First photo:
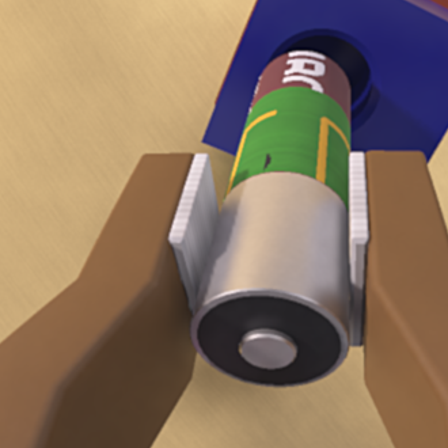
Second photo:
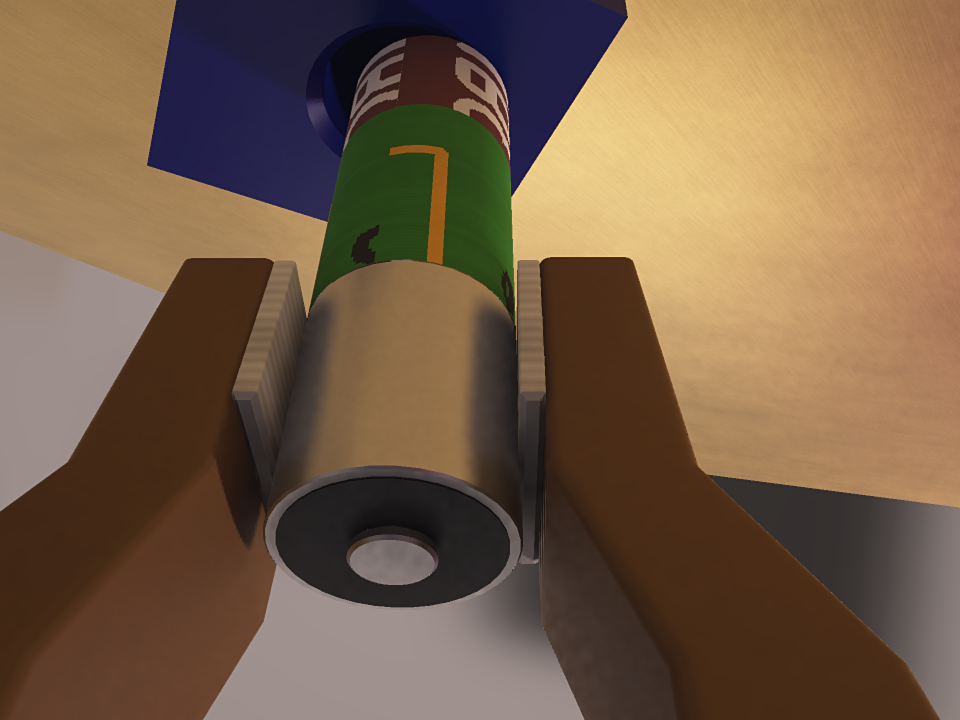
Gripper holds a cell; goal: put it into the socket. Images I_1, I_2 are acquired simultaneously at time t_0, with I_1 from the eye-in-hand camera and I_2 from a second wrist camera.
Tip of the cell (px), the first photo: [303, 93]
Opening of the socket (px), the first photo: [322, 85]
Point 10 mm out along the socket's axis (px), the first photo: [320, 100]
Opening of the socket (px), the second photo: [403, 108]
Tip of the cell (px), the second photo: [431, 108]
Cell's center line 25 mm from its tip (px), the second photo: [422, 216]
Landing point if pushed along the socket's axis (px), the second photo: [432, 100]
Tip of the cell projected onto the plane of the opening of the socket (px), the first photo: [304, 91]
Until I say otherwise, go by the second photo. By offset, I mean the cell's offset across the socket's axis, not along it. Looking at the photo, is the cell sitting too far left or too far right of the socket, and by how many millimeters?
Too far right, 3.8 mm
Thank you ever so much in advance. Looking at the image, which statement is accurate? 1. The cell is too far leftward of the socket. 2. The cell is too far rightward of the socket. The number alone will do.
2
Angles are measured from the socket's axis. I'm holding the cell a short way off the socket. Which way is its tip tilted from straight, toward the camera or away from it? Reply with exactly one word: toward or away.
away
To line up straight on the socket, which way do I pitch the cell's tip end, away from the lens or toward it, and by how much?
Toward the lens, 8.4°
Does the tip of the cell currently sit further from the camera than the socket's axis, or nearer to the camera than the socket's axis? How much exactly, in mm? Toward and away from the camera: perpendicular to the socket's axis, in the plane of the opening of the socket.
Nearer, 1.8 mm
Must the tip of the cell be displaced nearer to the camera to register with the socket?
No
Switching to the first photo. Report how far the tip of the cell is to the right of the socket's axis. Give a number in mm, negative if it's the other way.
-3.8
